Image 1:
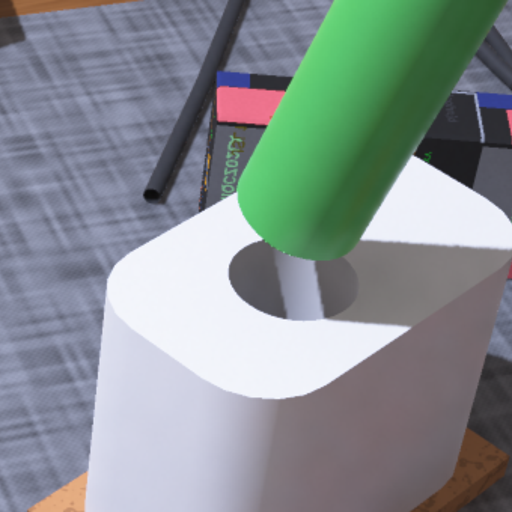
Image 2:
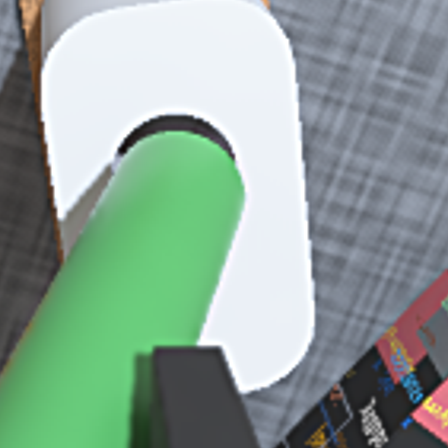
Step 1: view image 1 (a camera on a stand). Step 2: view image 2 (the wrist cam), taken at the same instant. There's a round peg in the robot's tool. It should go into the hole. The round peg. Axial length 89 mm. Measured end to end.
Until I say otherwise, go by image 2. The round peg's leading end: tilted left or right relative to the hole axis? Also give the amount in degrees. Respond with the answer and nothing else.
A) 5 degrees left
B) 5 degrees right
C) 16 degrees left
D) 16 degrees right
D

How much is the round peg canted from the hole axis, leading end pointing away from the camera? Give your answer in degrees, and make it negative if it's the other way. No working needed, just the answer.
-1

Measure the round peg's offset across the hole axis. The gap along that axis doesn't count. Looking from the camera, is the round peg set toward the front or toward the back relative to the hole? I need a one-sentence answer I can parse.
It is set toward the front.

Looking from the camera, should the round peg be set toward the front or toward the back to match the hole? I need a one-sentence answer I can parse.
It should be set toward the back.

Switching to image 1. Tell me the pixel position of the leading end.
(294, 217)

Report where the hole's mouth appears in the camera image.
(293, 278)

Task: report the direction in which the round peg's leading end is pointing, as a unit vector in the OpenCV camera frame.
[-0.30, 0.57, 0.77]

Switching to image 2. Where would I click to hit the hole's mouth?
(173, 174)

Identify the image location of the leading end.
(181, 188)

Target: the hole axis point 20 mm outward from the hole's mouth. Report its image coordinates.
(186, 222)

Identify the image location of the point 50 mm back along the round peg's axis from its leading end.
(100, 368)

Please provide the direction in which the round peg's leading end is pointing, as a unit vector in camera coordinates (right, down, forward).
[0.27, -0.44, 0.86]

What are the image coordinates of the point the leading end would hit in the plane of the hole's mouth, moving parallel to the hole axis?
(174, 161)

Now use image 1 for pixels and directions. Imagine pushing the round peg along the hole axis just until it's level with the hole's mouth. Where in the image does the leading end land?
(282, 283)

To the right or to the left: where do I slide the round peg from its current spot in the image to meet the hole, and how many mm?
To the right, 1.4 mm

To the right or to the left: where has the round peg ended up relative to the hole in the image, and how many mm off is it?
To the left, 1.4 mm
